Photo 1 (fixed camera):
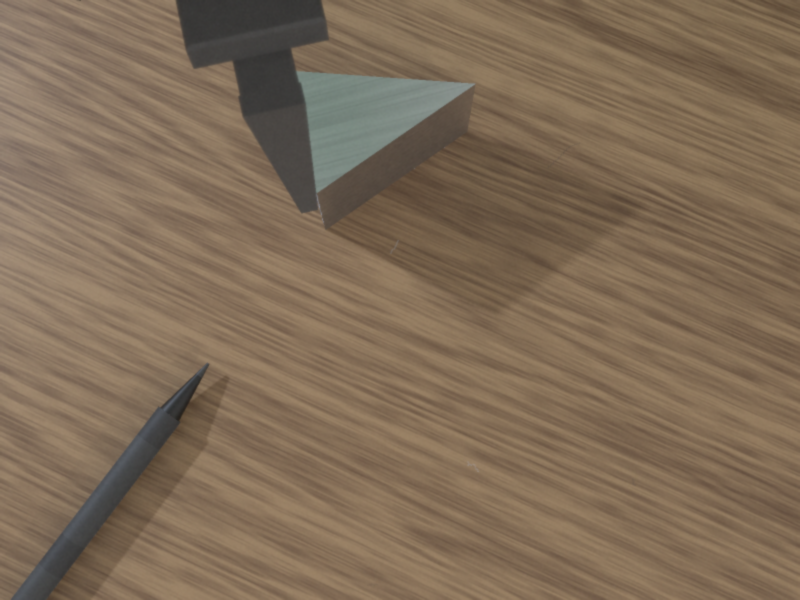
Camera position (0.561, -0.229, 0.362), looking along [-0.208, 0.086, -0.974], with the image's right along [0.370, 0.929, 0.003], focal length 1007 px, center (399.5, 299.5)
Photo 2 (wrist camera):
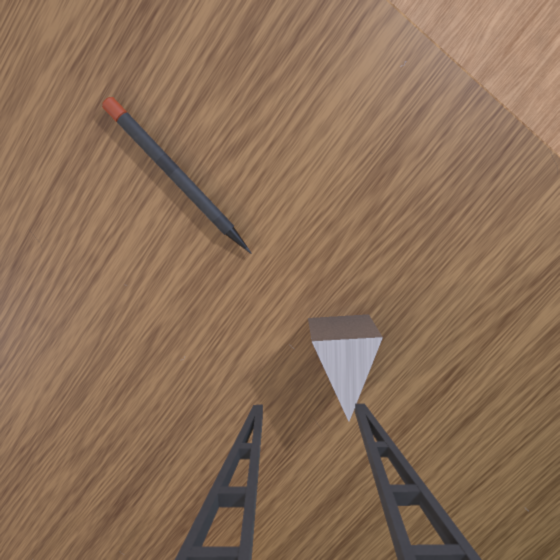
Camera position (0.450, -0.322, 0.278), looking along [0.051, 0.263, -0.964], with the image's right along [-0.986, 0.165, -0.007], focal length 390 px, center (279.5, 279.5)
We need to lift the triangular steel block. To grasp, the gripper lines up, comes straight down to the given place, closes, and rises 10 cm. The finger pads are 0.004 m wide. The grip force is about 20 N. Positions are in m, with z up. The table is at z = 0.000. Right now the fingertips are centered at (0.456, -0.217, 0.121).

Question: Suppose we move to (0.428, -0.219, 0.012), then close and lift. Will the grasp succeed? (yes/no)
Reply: no

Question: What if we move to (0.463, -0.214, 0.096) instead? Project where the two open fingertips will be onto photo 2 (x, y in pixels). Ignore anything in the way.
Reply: (253, 389) and (333, 387)

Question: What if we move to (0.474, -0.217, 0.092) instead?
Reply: (232, 381) and (311, 380)

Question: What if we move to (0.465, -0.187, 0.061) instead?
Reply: (261, 396) and (327, 395)

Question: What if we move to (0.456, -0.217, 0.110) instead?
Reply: (264, 396) and (350, 395)
